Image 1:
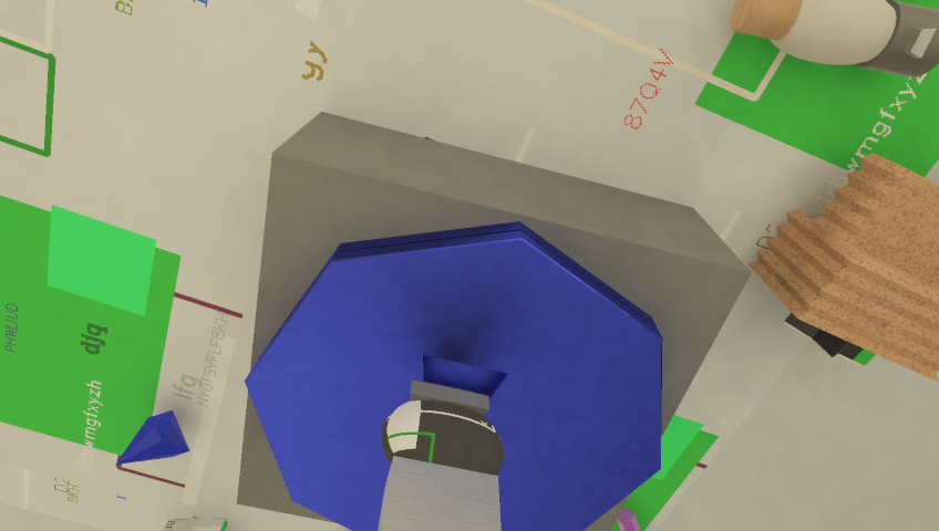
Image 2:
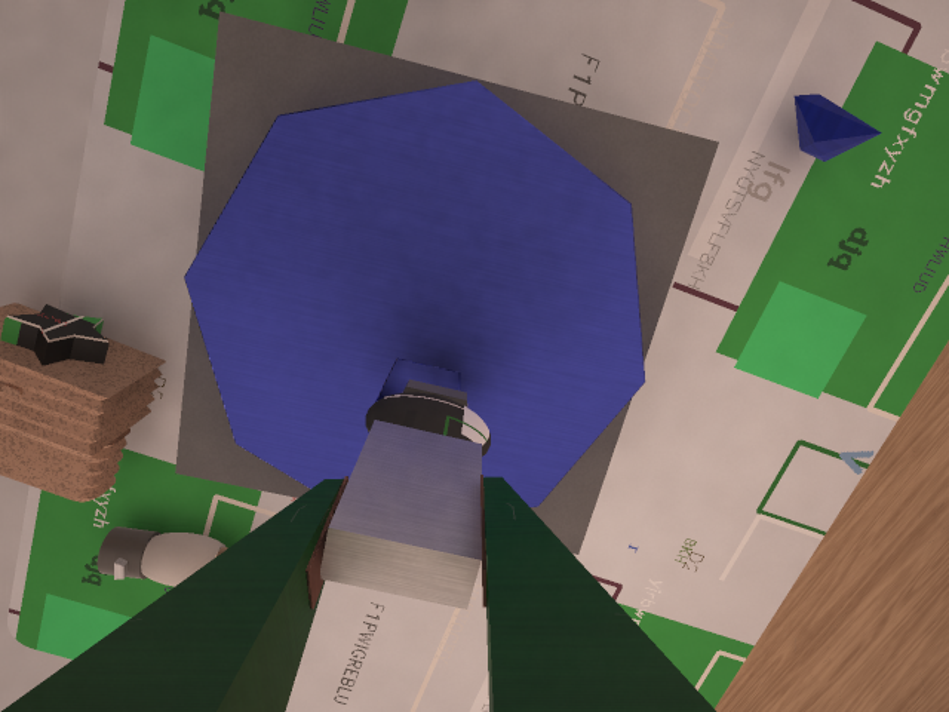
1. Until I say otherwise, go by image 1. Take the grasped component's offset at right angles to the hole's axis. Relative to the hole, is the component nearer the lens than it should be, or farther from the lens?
Nearer
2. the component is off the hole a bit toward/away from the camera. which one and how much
toward, 1 mm
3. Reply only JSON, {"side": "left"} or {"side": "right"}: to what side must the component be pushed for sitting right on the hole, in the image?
{"side": "right"}
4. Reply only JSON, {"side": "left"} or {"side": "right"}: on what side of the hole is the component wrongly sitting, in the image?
{"side": "left"}
